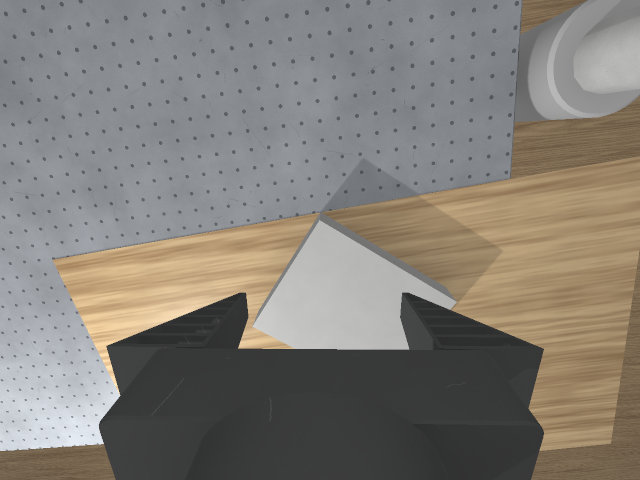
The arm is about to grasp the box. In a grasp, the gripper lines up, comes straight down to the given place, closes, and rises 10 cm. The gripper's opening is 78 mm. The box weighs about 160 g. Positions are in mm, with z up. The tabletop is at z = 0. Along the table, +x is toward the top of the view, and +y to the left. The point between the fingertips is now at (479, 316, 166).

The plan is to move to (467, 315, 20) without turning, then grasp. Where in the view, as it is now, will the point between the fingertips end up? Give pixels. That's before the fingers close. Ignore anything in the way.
(327, 236)

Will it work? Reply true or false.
false

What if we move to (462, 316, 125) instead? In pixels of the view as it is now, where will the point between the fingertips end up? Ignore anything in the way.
(324, 294)

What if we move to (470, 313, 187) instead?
(329, 346)
